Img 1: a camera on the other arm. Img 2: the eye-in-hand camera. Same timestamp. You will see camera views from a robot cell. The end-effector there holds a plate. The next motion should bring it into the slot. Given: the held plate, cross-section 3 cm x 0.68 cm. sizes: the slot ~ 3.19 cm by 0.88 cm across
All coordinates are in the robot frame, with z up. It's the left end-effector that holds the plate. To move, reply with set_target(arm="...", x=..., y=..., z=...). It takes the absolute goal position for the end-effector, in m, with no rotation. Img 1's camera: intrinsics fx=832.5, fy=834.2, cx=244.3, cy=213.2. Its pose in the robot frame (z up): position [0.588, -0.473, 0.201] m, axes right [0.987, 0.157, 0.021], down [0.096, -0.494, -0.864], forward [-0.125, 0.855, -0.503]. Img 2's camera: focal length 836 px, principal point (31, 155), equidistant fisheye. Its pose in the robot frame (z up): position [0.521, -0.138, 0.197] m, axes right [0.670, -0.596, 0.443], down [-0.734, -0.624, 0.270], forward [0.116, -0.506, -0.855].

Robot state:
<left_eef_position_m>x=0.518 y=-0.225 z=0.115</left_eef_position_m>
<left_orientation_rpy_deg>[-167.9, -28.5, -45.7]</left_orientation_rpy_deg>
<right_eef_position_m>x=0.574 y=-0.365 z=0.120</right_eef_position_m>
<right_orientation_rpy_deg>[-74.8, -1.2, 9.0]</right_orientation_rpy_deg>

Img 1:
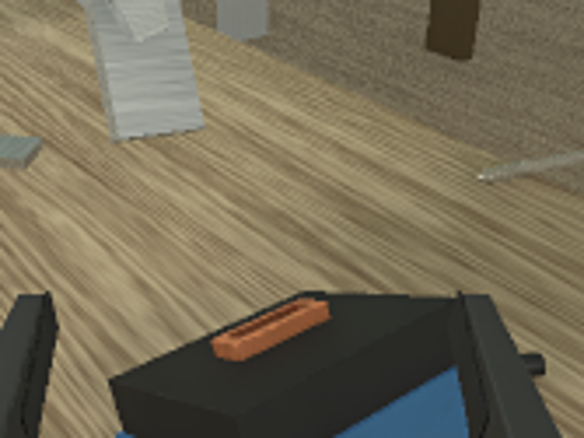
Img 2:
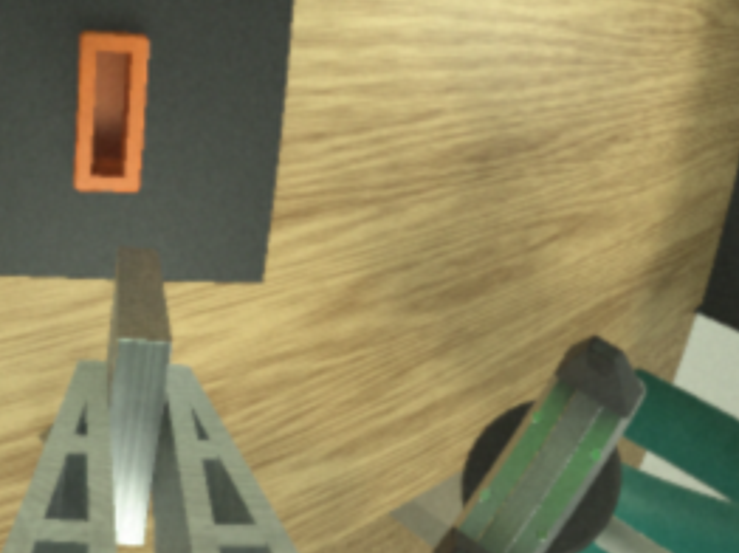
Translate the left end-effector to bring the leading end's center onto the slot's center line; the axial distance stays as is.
set_target(arm="left", x=0.532, y=-0.209, z=0.115)
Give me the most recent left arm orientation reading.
[-167.9, -28.5, -45.7]
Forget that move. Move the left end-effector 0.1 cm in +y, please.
set_target(arm="left", x=0.518, y=-0.224, z=0.115)
